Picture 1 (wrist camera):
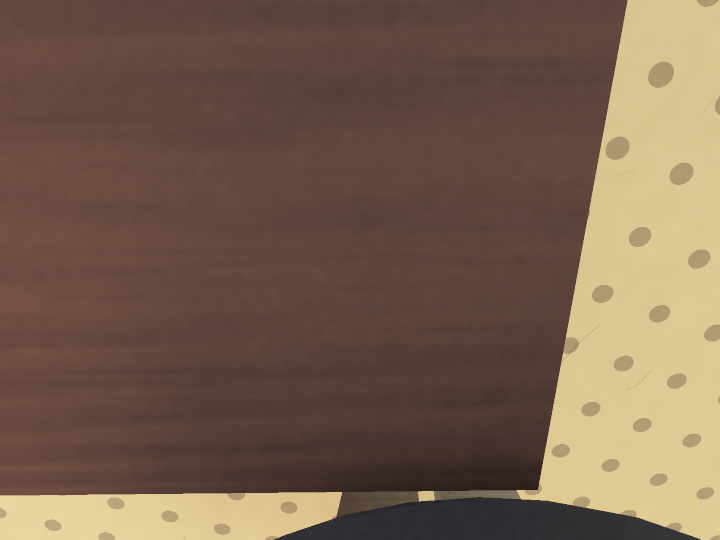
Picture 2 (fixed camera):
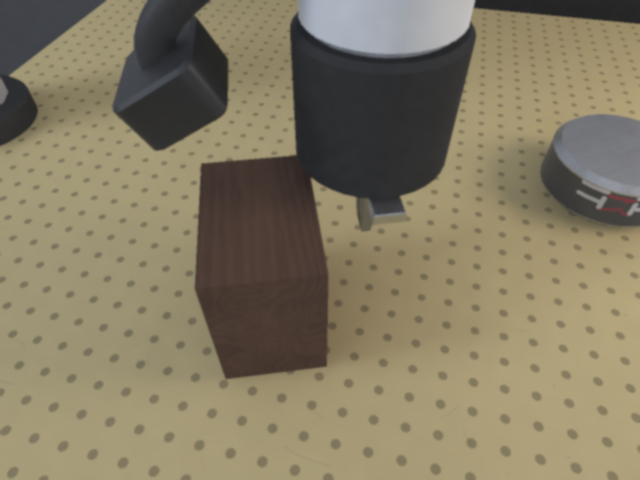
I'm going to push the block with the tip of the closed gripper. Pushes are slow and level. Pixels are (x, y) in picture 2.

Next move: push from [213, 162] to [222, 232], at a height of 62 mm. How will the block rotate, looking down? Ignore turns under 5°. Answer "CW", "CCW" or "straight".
CCW
